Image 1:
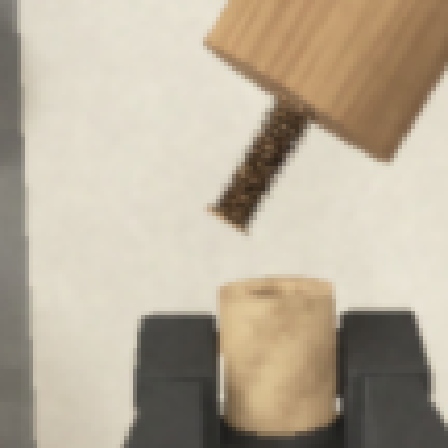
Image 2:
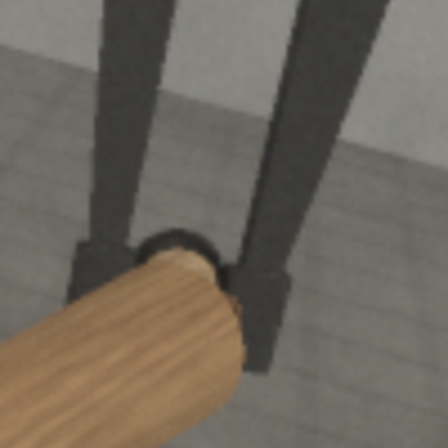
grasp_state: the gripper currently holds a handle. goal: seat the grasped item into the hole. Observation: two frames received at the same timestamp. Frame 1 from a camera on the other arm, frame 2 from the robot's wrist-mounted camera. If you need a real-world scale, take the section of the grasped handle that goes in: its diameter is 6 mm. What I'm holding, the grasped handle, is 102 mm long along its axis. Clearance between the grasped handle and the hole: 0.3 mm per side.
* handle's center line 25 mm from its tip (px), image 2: [130, 367]
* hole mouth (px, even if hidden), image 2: [177, 324]
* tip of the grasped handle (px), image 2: [224, 311]
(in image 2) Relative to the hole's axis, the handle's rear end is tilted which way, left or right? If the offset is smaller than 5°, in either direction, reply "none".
left
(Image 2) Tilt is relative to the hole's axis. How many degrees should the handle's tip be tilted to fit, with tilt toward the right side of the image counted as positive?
-34°
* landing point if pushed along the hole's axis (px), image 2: [220, 291]
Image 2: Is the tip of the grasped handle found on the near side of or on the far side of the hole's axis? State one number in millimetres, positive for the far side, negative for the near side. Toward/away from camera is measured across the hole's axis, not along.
-4.1
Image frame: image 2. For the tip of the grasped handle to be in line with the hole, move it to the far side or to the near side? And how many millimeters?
far side, 4.1 mm
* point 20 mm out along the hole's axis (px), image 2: [181, 372]
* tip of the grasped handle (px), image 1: [227, 222]
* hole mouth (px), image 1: [276, 288]
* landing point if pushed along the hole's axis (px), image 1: [231, 303]
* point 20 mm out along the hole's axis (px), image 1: [270, 117]
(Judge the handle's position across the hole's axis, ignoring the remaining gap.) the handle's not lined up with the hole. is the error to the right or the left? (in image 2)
to the right
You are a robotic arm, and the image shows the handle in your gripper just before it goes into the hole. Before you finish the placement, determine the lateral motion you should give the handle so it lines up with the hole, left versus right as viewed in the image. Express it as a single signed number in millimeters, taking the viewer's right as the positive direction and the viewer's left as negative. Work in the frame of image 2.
-7.3 mm
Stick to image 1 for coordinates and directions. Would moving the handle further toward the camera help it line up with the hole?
No
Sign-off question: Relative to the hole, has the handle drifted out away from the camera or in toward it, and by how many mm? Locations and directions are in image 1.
In toward the camera, 6.4 mm
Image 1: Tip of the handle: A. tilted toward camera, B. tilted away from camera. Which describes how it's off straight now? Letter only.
A
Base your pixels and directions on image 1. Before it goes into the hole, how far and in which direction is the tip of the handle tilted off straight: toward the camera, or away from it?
8° toward the camera
